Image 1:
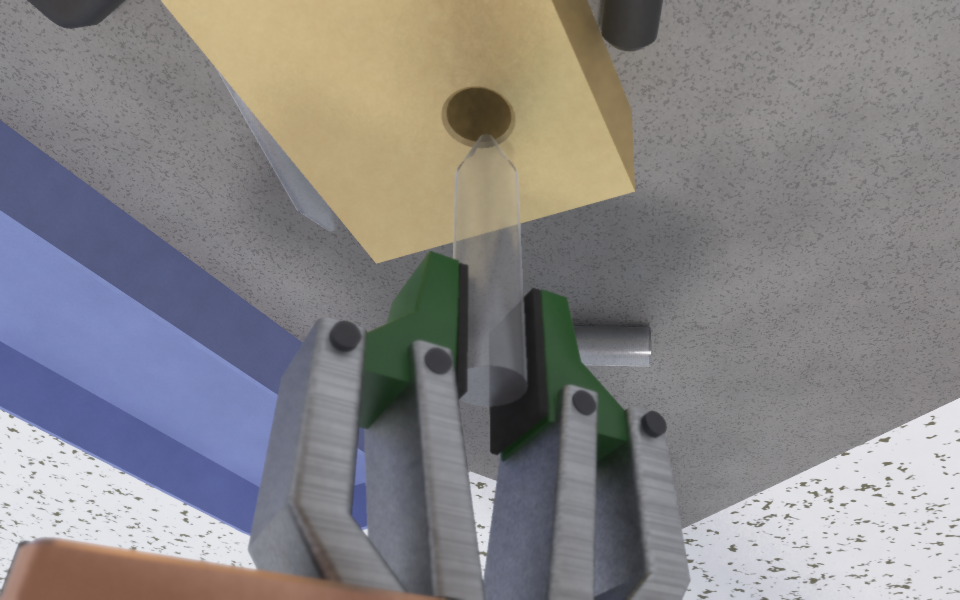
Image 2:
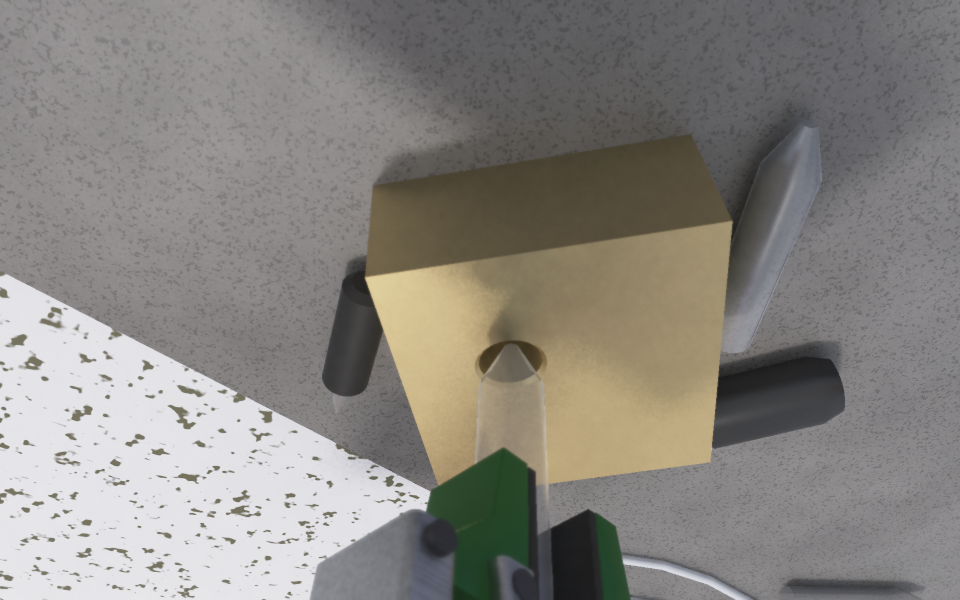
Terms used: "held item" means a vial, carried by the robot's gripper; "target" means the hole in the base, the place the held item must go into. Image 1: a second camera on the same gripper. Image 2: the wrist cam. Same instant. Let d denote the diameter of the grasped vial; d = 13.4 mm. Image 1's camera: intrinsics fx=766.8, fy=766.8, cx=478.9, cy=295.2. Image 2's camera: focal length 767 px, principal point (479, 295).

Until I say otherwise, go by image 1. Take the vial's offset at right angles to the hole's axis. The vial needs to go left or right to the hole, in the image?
Left
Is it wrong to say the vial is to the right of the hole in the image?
No
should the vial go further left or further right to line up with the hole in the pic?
further left
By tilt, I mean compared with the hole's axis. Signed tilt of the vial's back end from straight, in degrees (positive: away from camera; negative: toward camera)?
+2°
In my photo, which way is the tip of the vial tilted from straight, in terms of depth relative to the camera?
Toward the camera
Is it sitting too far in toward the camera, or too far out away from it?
Too far out away from it
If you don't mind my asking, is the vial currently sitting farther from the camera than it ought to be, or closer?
farther
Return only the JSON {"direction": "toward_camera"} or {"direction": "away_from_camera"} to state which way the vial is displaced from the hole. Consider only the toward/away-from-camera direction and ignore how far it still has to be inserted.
{"direction": "away_from_camera"}
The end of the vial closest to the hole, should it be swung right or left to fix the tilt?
It should be swung right.
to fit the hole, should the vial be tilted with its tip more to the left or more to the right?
right
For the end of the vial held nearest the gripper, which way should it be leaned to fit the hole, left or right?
left
